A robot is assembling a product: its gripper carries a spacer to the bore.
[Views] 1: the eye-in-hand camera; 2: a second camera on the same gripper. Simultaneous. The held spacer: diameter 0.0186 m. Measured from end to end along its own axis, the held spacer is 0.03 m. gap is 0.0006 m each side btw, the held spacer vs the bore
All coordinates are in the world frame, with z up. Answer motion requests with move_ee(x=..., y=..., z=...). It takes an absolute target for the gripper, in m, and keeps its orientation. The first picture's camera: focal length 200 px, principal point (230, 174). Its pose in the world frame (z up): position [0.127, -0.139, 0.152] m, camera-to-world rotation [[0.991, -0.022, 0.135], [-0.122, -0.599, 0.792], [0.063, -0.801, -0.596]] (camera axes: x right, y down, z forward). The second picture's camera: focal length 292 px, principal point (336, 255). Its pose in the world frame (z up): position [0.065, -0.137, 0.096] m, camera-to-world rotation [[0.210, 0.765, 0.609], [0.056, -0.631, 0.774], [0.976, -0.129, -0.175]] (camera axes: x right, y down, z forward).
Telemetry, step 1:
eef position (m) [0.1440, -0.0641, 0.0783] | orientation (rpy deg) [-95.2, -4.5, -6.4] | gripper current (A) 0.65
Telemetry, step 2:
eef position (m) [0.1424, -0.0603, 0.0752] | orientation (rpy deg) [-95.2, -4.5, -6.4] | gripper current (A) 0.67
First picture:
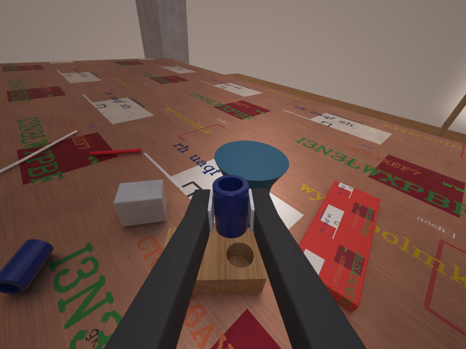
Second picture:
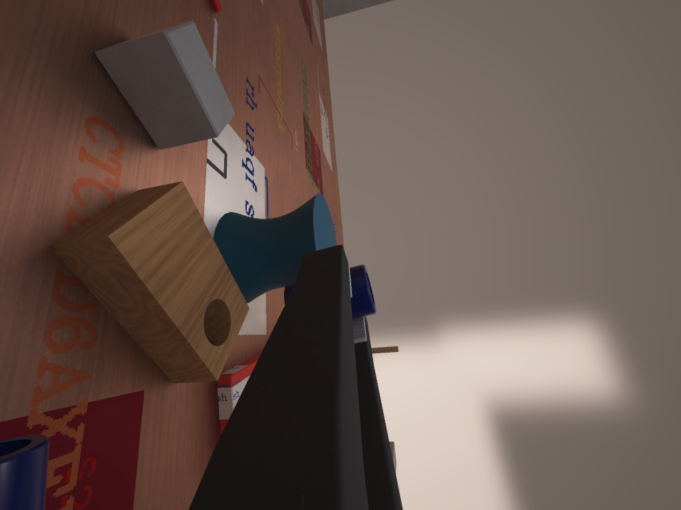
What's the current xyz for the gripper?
[0.1424, -0.0603, 0.0752]
